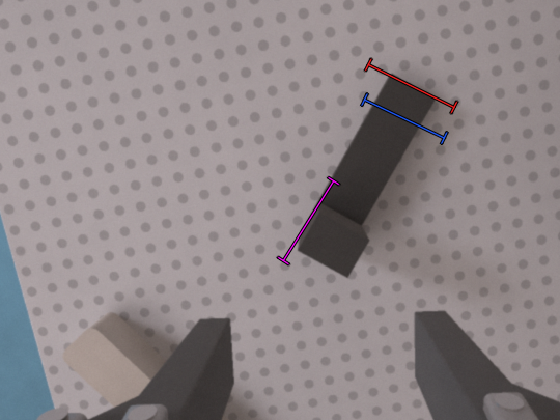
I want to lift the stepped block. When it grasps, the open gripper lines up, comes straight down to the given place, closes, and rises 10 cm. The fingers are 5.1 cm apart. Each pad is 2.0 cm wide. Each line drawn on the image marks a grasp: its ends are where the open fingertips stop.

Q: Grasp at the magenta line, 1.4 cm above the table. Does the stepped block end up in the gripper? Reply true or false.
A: true
